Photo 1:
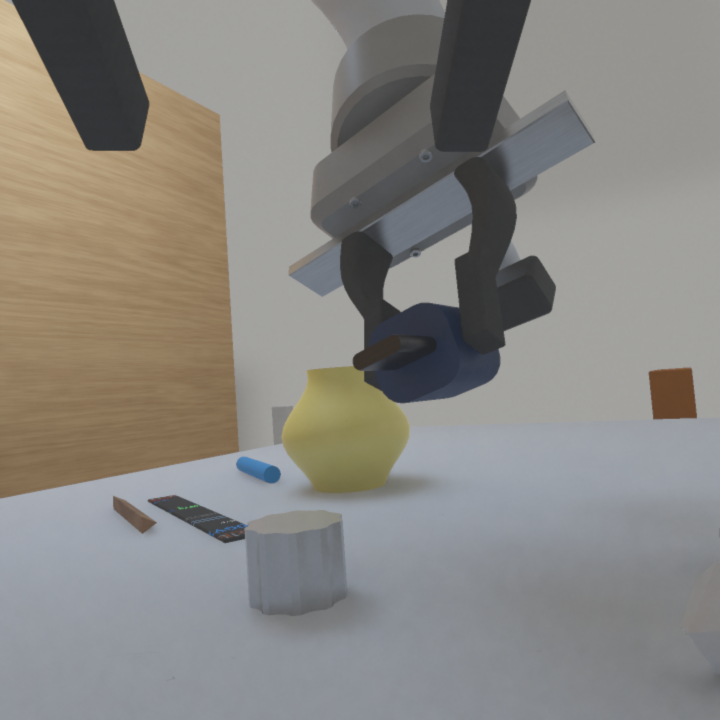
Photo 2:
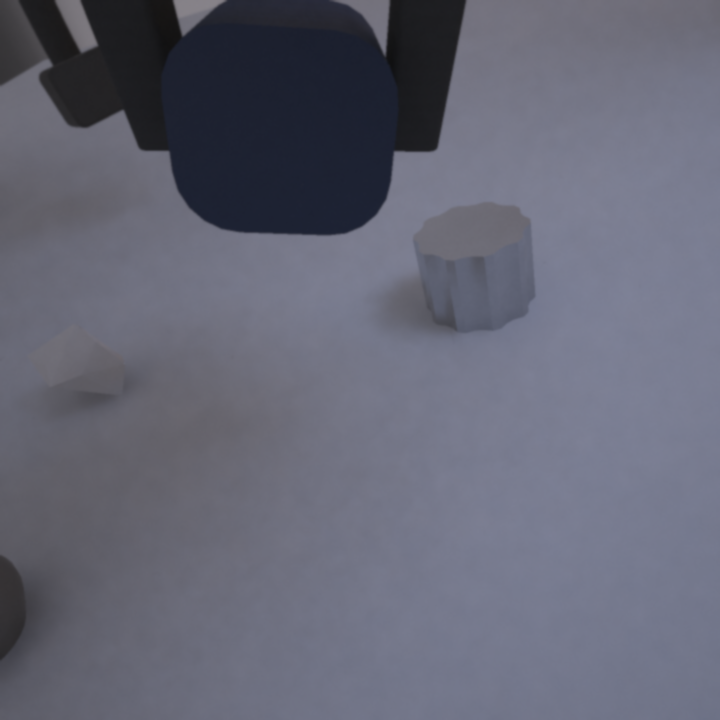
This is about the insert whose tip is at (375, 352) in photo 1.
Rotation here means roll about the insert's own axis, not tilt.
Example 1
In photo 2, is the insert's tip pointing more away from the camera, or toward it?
away

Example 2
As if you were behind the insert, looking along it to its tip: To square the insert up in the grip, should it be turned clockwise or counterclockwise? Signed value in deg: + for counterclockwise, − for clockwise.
3

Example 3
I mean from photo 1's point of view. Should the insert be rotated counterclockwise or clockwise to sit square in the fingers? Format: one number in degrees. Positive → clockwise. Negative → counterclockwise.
3
